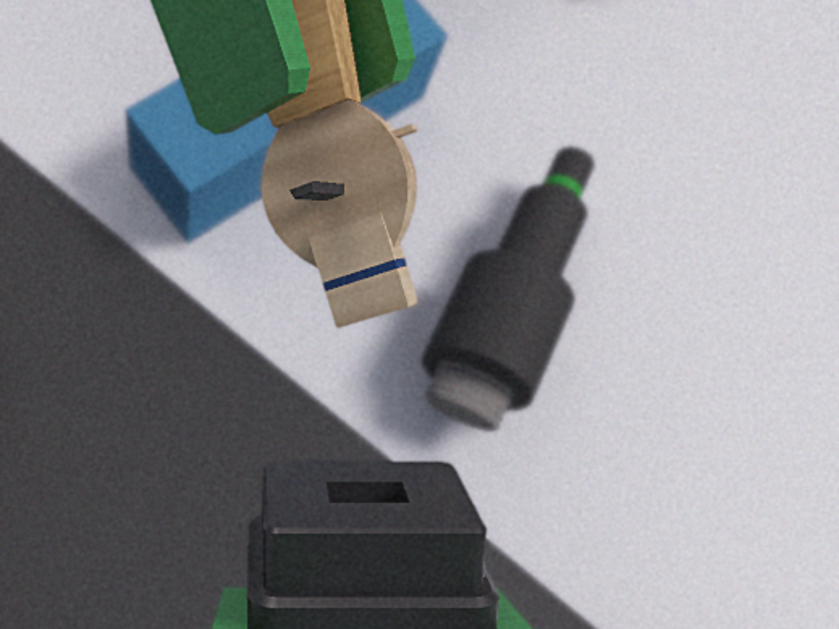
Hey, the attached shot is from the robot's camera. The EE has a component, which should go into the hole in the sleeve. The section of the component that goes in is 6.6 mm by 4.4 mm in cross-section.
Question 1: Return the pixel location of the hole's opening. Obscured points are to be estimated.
(366, 491)
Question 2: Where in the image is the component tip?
(377, 316)
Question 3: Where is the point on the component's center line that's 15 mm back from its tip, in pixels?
(327, 149)
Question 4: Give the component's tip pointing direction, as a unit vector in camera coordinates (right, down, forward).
[0.30, 0.95, 0.09]
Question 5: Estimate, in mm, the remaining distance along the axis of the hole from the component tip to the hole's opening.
18 mm
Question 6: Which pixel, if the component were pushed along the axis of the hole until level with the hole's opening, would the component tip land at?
(370, 507)
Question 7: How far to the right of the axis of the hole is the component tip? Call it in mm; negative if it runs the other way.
0
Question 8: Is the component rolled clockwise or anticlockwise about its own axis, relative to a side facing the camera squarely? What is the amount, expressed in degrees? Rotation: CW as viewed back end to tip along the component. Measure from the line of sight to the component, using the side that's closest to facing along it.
14° clockwise
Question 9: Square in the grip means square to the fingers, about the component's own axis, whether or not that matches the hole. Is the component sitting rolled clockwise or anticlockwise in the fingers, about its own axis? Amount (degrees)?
28° anticlockwise
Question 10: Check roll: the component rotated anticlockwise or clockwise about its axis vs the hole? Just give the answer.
Clockwise
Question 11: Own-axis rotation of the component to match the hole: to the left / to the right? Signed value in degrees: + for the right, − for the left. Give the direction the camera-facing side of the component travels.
18
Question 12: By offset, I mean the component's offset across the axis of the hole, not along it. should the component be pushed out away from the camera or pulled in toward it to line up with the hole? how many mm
pushed out away from the camera, 4 mm
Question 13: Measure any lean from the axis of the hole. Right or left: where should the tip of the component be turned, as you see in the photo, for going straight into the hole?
left
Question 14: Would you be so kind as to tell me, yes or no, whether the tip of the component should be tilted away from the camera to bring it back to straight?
Yes
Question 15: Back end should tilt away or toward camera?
toward
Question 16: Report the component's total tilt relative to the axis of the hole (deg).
22
